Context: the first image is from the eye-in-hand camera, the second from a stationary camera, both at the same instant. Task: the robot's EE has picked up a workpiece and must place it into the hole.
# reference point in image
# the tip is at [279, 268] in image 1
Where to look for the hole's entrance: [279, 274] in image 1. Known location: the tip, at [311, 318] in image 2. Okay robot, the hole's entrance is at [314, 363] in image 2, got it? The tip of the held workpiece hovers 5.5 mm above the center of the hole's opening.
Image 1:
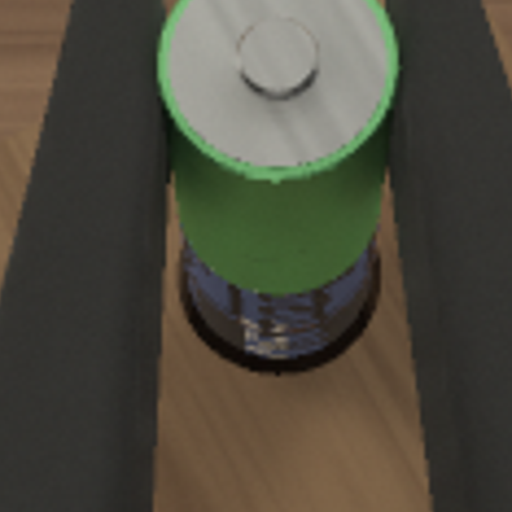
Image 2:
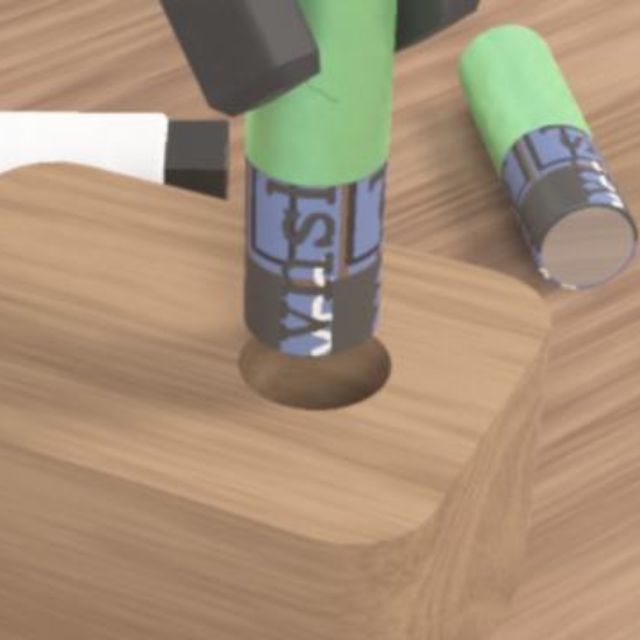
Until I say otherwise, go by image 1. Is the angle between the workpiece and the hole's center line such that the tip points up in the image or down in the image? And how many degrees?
Down, 0.2°
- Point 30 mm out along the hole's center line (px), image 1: [279, 170]
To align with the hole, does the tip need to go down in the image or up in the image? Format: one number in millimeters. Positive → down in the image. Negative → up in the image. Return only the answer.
-0.8
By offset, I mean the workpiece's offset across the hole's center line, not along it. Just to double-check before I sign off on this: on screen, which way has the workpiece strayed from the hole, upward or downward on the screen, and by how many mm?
Downward, 0.8 mm
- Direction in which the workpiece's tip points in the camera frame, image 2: [0.02, 0.78, 0.62]
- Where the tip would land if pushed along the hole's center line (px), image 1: [279, 284]
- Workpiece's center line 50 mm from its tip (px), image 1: [277, 62]
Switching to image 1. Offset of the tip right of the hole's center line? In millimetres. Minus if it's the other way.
0.0
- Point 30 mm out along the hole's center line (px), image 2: [321, 121]
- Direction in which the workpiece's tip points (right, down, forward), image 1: [0.04, 0.29, 0.95]
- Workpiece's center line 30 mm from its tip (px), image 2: [319, 69]
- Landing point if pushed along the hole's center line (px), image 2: [310, 359]
